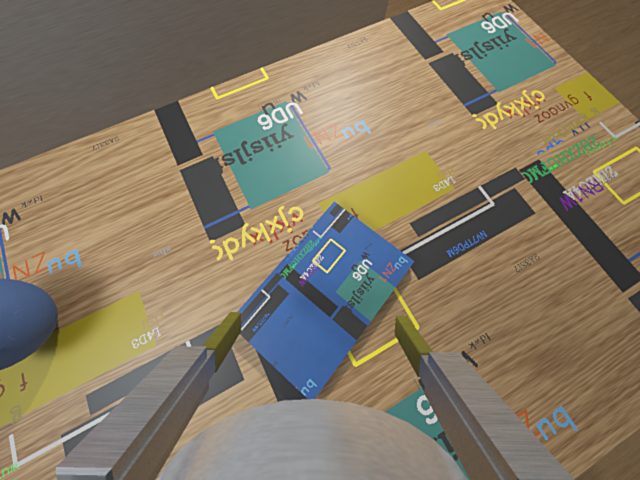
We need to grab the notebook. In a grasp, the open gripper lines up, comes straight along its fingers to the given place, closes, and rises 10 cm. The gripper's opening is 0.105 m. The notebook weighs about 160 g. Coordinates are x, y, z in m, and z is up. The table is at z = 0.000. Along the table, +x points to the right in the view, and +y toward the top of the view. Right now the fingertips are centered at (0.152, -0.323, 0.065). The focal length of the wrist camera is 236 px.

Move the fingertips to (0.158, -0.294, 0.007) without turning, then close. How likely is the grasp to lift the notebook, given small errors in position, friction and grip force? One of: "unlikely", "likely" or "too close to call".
unlikely

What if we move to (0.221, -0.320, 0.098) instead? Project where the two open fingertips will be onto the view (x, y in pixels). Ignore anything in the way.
(347, 320) and (537, 324)

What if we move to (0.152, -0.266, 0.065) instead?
(248, 241) and (388, 244)
